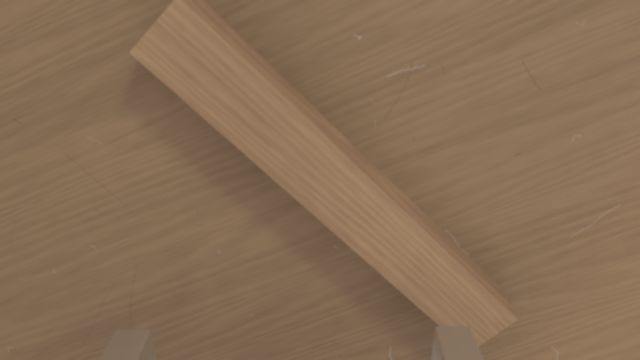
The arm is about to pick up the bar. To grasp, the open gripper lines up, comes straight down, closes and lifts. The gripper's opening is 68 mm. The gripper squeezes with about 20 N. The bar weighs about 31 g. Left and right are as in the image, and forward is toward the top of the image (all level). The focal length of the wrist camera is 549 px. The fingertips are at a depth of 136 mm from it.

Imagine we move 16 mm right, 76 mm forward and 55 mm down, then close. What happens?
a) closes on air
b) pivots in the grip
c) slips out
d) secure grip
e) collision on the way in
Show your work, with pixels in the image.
Open fingertips: (233, 11) and (477, 5)
Their height above the table: 8 mm
Way in: a finger hits the bar at (229, 52).
Answer: e

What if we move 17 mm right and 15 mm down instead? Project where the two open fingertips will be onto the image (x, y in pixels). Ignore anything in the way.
(232, 321) and (483, 318)

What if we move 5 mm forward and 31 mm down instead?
(184, 271) and (414, 267)

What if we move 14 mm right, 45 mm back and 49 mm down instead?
(249, 357) and (437, 355)

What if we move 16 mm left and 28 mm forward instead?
(68, 264) and (369, 260)
